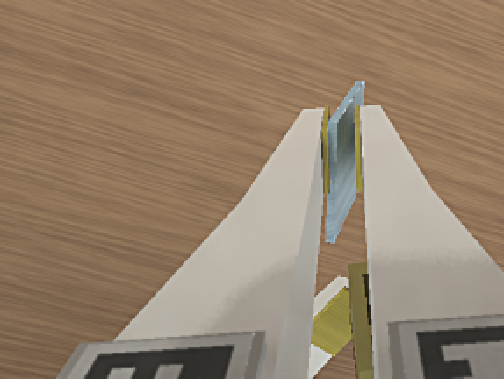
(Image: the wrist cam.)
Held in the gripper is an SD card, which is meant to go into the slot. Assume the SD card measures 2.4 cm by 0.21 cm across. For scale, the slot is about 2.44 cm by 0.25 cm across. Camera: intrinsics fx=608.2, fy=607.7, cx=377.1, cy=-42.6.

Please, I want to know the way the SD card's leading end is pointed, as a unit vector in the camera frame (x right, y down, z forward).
[-0.04, 0.98, 0.21]

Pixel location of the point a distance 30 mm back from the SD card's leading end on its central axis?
[347, 106]

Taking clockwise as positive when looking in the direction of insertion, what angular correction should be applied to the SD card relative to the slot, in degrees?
-21°

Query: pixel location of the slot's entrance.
[372, 310]

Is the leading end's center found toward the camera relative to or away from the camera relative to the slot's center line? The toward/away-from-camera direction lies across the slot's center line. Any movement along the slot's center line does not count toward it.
away

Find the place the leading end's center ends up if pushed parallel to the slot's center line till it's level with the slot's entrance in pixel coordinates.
[348, 297]

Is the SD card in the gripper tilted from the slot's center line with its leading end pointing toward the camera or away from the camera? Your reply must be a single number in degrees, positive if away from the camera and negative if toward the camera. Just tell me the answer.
-8

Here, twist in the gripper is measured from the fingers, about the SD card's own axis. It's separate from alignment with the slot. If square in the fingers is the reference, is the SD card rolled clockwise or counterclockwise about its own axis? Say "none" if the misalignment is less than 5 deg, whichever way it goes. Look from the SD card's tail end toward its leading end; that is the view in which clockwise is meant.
clockwise

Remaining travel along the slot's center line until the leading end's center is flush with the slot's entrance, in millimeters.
29.4 mm

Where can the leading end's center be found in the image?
[343, 213]

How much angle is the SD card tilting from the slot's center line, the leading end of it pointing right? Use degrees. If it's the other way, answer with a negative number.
-4

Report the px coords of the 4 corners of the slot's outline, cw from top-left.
[362, 273], [371, 272], [382, 352], [373, 354]
